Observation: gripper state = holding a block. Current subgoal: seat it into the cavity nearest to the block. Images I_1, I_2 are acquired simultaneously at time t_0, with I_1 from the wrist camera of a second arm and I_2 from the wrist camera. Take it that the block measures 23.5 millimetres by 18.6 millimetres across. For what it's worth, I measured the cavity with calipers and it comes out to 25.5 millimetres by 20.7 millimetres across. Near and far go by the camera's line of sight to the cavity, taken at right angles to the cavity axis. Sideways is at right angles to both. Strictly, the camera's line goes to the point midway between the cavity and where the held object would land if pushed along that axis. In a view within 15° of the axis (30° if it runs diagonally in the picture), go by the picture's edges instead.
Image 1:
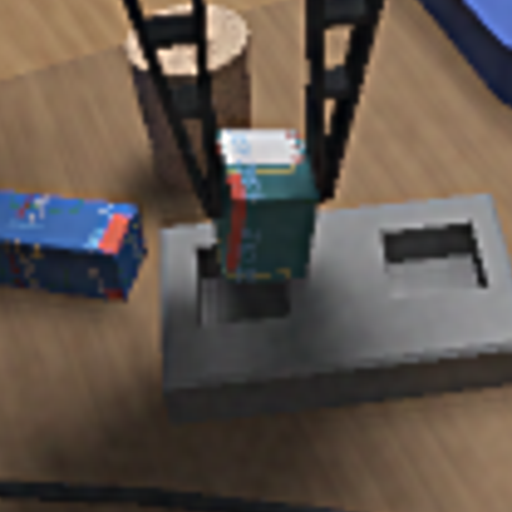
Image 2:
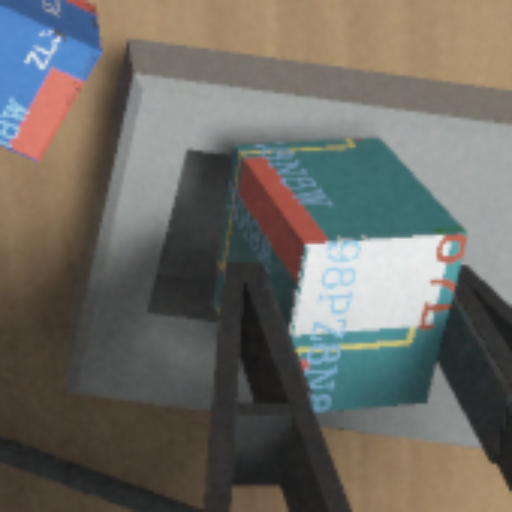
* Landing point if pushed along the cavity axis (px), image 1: (258, 258)
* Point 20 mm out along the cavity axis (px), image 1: (231, 214)
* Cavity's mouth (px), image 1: (241, 280)
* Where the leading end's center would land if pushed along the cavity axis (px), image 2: (287, 206)
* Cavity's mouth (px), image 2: (243, 244)
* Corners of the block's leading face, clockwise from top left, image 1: (209, 212), (287, 210), (306, 279), (224, 283)
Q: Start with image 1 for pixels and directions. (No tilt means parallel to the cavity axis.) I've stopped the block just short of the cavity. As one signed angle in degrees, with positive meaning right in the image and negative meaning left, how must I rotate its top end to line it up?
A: -12°
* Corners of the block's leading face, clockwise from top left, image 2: (233, 144), (378, 135), (347, 293), (211, 303)
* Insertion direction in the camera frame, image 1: [-0.01, 0.76, 0.64]
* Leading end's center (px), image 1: (256, 245)
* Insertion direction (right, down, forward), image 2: [0.07, -0.49, 0.87]
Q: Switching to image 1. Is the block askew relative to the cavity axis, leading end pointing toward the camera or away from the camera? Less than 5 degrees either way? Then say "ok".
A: ok
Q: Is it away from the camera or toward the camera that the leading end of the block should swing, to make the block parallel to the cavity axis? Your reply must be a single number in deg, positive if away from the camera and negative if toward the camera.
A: 0
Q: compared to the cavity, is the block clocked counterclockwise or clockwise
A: counterclockwise
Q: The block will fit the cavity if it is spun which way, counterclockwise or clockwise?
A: clockwise
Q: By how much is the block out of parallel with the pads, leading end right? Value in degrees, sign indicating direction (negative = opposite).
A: -9
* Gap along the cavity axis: 0.41 cm
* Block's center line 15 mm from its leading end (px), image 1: (263, 194)
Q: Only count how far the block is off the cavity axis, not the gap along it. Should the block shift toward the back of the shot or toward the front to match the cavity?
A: Toward the front
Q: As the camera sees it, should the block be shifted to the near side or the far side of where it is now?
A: the near side
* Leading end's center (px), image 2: (292, 222)
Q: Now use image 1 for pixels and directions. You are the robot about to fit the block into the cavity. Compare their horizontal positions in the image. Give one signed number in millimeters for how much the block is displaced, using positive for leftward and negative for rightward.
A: -4.6 mm
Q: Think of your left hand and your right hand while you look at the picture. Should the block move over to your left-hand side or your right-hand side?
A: It should move over to the left-hand side.
